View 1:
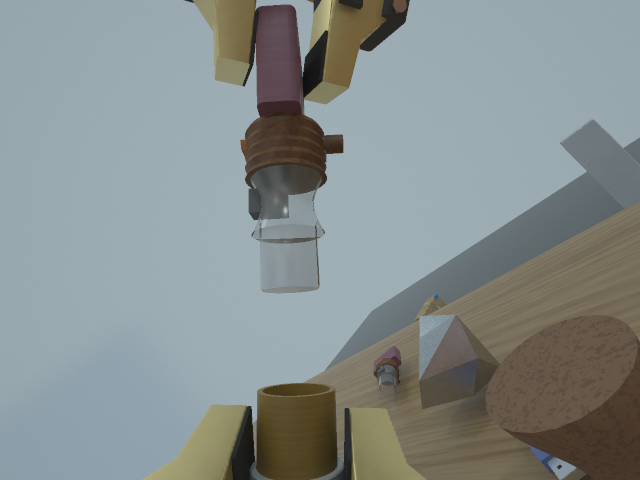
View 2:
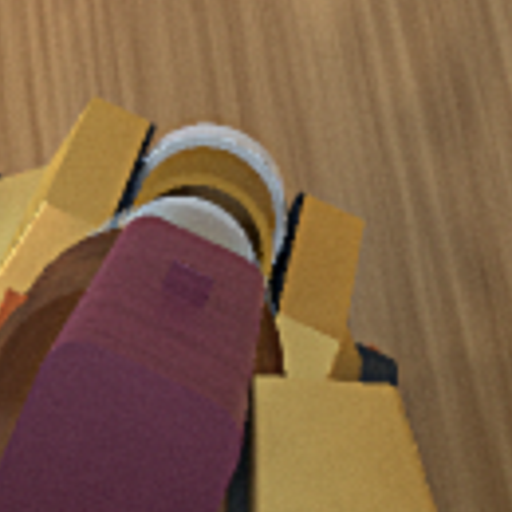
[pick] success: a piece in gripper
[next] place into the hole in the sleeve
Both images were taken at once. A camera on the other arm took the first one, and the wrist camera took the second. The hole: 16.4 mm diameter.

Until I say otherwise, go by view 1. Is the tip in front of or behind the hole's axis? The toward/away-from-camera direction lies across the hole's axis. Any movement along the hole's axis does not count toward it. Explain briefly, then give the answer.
View 1: tip at [290, 290], hole at [296, 389]
View 2: tip at [182, 270], hole at [196, 251]
Let g be the gap along the axis, d the offset away from view 1's camera, and s the offset to the right in view 1
s ≈ -1.3 mm
In view 1 it looks 24.8 mm out along the axis: 0.99 g + 0.16 d = 24.8
In view 2 it looks 2.2 mm out along the axis: 0.28 g - 0.96 d + 0.06 s = 2.2
Solving: g = 24.3 mm, d = 4.7 mm
Final answer: behind

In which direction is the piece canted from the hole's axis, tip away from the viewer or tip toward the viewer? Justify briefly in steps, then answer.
If it were straight, the piece would be seen about 95° from end-on
It's seen about 96° from end-on
Its tail end leans 96 - 95 = 1° away from the viewer, so its tip points toward the viewer
Final answer: toward

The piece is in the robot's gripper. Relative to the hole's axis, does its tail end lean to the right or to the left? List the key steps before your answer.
Tip at [290, 290]
50 mm back along its center line: [284, 124]
If it were straight, that would be at [289, 122]
The difference has a component of 4.8 px to the left
At about 3.33 px/mm, that's 4.8 / 3.33 = 1.4 mm
Its tail end leans asin(1.4 / 50) = 2° that way, so its tip points to the right
Final answer: left
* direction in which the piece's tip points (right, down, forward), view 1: [0.06, 0.97, -0.24]
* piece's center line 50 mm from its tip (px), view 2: [113, 450]
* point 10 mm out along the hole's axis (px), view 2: [190, 276]
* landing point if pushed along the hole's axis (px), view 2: [198, 211]
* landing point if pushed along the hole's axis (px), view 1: [291, 386]

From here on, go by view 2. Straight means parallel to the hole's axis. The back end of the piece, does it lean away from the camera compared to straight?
No

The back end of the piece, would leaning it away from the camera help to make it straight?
Yes
